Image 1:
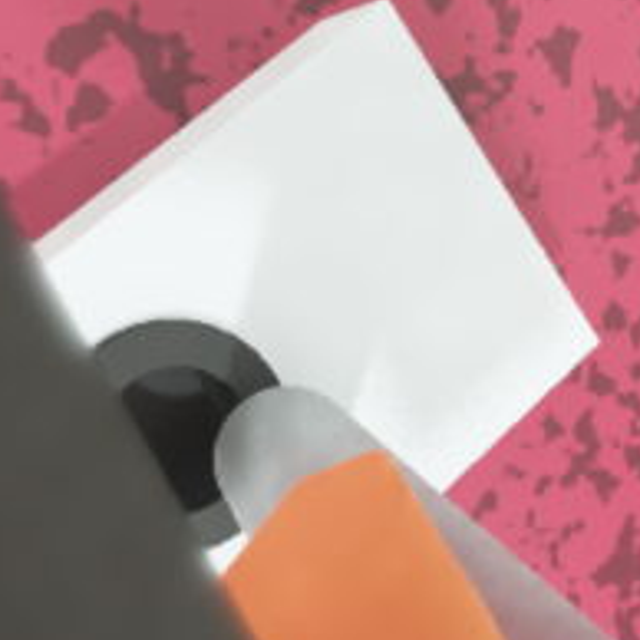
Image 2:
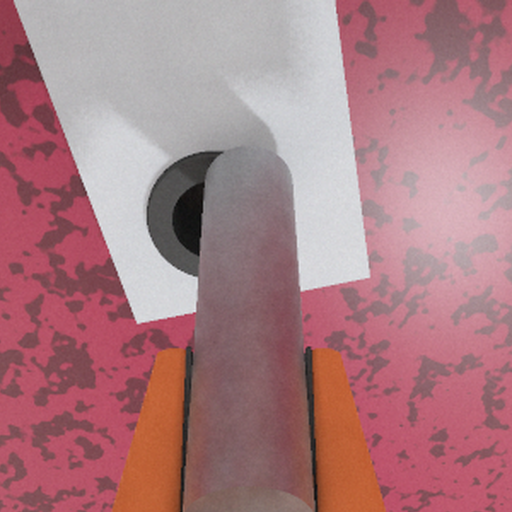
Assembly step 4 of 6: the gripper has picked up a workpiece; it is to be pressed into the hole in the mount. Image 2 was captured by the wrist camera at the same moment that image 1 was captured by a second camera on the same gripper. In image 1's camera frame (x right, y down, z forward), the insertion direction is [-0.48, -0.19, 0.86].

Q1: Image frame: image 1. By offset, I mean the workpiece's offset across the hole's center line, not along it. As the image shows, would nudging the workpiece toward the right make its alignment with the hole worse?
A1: Yes
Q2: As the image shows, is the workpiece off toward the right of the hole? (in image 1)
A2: Yes
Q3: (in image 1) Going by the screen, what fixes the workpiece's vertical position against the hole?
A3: Bring it higher
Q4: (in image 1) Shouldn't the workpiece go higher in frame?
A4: Yes
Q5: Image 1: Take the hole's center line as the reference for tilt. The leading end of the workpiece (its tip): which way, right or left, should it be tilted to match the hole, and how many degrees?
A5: Left, 8°
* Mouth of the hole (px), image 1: (177, 442)
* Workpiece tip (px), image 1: (287, 457)
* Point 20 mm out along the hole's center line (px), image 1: (225, 479)
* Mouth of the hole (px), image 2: (215, 221)
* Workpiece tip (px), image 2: (248, 185)
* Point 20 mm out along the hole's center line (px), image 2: (214, 269)
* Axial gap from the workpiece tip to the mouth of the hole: 4.7 mm
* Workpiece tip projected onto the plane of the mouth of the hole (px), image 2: (248, 176)
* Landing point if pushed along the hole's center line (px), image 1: (275, 449)
